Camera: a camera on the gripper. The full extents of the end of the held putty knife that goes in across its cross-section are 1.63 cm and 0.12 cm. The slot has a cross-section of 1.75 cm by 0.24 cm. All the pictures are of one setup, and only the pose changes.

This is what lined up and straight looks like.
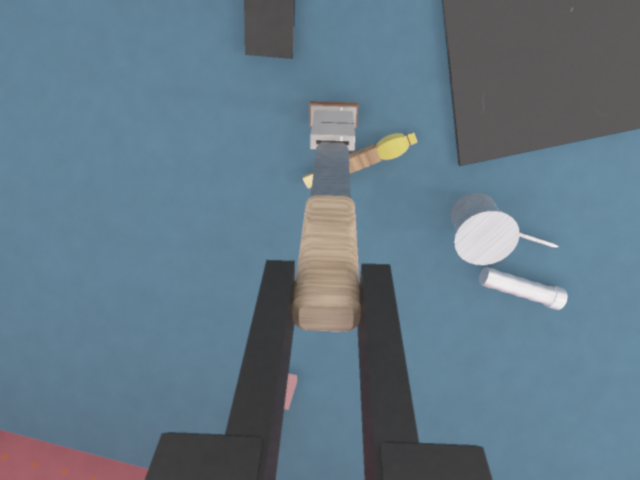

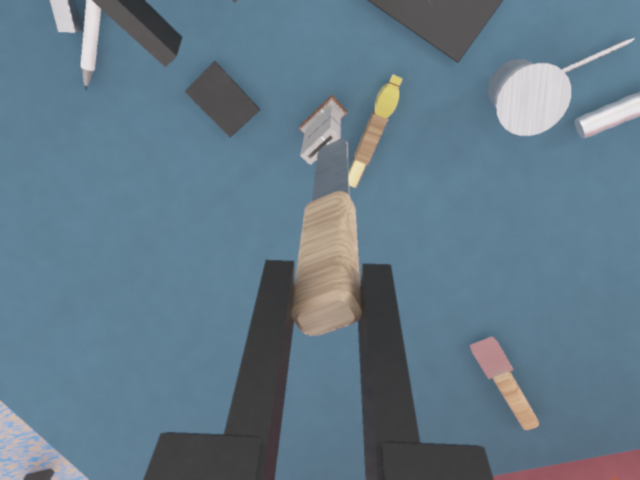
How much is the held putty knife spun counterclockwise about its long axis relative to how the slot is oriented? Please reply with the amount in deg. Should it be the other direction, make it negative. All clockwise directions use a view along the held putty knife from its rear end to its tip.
-19

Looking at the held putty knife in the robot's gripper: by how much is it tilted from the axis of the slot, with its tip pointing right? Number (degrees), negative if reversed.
0

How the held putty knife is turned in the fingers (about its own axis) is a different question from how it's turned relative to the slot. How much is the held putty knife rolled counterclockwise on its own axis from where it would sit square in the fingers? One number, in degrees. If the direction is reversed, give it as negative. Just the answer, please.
27

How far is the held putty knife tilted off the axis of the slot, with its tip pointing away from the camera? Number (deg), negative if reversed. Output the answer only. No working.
0

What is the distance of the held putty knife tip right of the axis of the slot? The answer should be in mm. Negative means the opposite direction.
6.4

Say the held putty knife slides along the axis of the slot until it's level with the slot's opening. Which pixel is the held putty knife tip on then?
(332, 135)

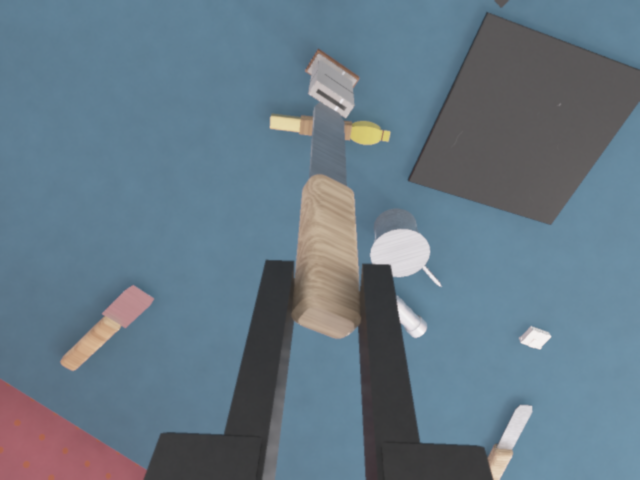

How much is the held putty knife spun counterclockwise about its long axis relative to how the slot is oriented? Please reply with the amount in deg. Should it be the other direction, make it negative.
2

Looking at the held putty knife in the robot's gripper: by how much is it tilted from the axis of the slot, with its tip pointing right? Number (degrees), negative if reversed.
-1

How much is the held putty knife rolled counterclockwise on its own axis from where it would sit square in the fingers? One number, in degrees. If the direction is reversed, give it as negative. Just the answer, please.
-29

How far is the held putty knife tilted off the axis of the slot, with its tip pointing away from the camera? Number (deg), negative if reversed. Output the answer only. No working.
-6

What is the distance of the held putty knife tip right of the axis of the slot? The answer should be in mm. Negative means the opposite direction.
-0.9

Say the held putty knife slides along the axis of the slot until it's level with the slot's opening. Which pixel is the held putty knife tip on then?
(329, 102)

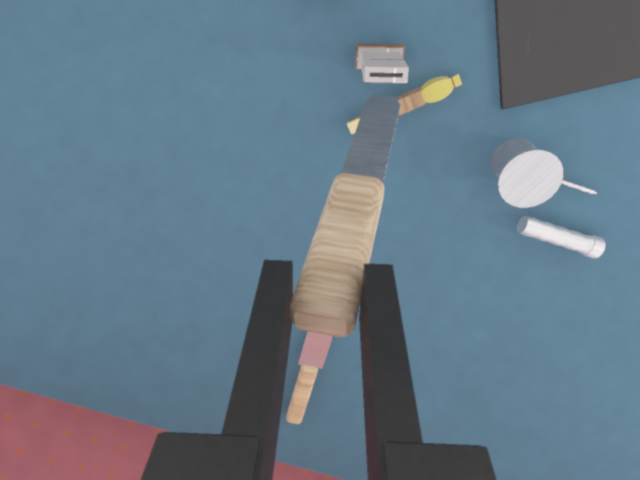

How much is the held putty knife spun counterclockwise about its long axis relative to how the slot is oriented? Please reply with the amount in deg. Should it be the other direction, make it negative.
-1

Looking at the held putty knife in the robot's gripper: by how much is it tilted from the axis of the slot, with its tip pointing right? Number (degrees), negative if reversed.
11

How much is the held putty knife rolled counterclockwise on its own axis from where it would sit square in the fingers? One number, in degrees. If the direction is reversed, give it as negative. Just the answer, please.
1

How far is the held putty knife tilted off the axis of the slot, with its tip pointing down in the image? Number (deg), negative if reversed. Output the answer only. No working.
-12

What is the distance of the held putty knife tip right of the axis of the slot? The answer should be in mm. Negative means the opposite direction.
-2.8

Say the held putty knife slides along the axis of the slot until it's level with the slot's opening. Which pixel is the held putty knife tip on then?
(380, 81)
